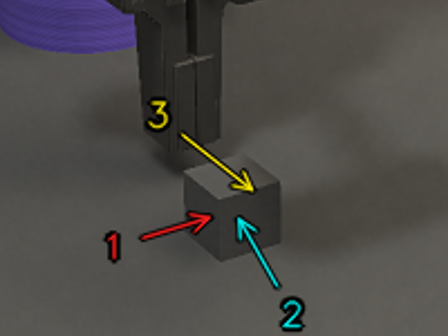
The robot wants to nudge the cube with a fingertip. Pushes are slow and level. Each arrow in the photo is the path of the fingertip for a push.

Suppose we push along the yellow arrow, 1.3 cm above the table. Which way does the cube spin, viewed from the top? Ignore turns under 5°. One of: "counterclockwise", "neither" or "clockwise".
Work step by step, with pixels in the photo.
The push goes from (182, 134) to (252, 189).
In the photo, it goes mostly right.
The center of mass is at (232, 207).
The push's line passes above the center of mass.
Pushing right, above the center of mass, turns it clockwise.
Answer: clockwise
